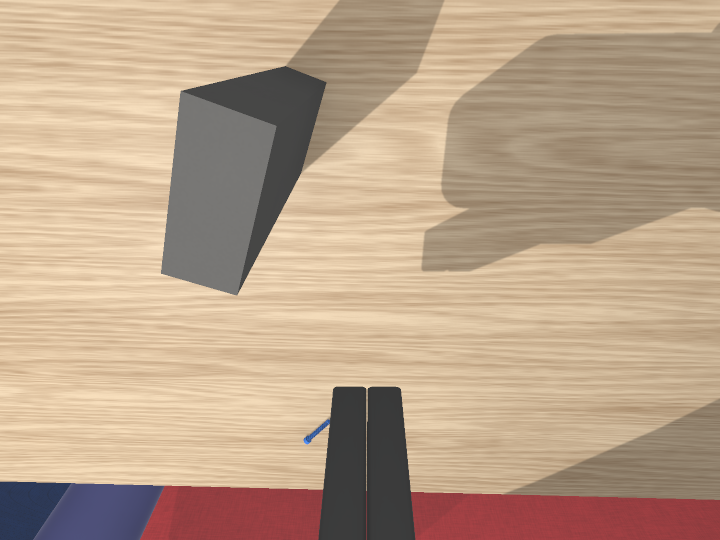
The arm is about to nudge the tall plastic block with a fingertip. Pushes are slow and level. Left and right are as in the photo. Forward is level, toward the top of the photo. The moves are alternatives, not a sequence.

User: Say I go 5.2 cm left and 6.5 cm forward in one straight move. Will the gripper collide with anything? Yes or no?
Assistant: Yes

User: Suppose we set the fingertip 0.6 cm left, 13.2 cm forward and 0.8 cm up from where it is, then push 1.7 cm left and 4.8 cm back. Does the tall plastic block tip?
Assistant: Yes
